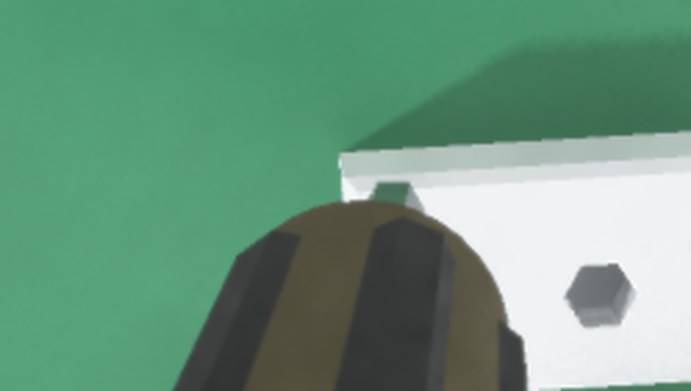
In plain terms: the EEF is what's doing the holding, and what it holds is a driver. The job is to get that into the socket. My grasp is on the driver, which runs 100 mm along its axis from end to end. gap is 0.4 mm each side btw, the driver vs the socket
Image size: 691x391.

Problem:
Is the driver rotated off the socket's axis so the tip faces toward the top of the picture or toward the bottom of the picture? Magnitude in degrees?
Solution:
0 degrees

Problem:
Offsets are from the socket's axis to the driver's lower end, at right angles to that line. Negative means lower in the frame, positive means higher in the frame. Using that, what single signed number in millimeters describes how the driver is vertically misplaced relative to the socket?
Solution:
+8.7 mm

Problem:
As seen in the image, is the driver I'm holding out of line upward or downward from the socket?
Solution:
upward
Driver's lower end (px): (393, 208)
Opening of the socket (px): (601, 296)
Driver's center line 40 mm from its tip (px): (360, 359)
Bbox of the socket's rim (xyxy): [566, 264, 636, 327]
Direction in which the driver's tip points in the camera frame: [0.10, -0.19, 0.98]
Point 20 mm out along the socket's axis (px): (640, 368)
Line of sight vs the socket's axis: 17 degrees
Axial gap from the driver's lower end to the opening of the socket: 0.68 cm
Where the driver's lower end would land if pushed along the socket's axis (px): (389, 189)
